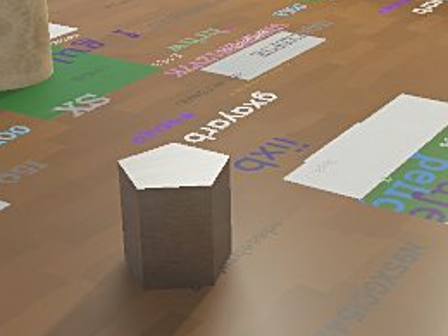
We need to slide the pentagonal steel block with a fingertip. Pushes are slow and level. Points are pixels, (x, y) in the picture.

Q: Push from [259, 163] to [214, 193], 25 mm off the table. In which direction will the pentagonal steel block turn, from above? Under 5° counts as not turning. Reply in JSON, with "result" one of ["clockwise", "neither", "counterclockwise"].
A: {"result": "clockwise"}

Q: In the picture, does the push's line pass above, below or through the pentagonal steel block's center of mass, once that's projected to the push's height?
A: Below it

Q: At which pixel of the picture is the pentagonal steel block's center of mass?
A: [176, 215]

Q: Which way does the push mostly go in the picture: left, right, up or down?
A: left
